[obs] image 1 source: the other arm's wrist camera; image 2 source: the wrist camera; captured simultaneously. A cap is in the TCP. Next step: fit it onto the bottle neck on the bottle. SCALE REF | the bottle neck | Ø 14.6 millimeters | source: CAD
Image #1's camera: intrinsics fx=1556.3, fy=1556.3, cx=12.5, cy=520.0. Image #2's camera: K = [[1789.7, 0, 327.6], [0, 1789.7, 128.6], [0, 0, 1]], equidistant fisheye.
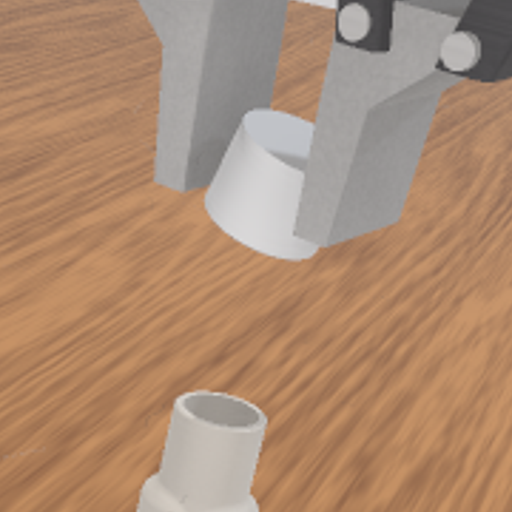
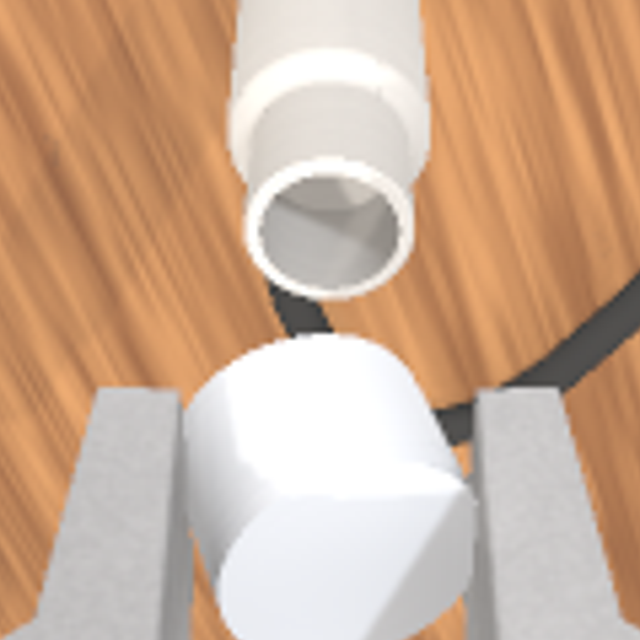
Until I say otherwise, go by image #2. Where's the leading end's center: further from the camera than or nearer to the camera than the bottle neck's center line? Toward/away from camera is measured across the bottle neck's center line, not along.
nearer
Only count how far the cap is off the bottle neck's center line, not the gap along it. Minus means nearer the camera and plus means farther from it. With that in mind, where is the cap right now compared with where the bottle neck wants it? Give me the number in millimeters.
-2.4 mm
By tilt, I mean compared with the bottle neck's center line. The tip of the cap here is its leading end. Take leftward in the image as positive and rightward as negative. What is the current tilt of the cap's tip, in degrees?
17°
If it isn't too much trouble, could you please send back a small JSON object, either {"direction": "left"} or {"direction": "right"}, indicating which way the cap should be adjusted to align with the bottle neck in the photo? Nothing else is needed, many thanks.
{"direction": "right"}
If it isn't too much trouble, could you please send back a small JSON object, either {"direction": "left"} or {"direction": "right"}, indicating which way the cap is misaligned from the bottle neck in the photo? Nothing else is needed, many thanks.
{"direction": "left"}
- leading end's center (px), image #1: (260, 224)
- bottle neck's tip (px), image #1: (221, 410)
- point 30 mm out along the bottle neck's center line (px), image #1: (265, 223)
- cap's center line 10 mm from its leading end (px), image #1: (290, 166)
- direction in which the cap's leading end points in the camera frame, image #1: [-0.34, 0.72, 0.61]
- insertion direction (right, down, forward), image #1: [-0.15, 0.88, 0.45]
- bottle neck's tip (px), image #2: (329, 233)
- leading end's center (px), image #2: (297, 435)
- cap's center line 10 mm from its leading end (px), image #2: (337, 529)
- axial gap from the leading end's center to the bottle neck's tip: 28.9 mm
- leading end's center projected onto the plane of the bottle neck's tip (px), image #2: (301, 209)
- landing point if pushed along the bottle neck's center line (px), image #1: (218, 401)
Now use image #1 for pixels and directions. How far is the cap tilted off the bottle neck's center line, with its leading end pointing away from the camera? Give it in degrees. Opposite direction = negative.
+10
